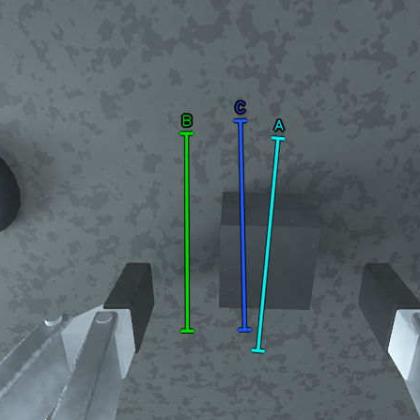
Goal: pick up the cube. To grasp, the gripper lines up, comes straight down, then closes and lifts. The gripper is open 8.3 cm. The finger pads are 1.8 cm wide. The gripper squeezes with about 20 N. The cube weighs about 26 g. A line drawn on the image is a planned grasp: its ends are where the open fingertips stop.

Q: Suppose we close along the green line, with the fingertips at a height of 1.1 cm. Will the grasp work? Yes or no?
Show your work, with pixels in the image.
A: Open fingertips: [187, 330] and [186, 133]
Way in: clear.
Between the pads: nothing. They close 0.4 cm to the side of it.
Answer: No
